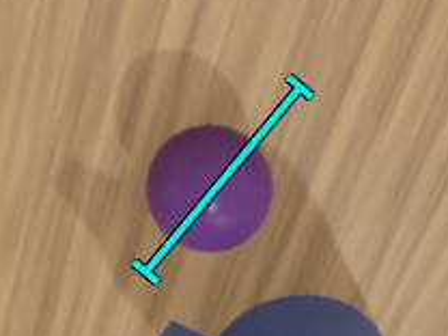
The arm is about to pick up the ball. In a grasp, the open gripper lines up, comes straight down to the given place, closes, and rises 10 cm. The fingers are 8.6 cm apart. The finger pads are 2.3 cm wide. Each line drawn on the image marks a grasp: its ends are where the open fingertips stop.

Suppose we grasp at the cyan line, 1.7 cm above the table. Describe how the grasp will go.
It's held firmly, and lifts cleanly.
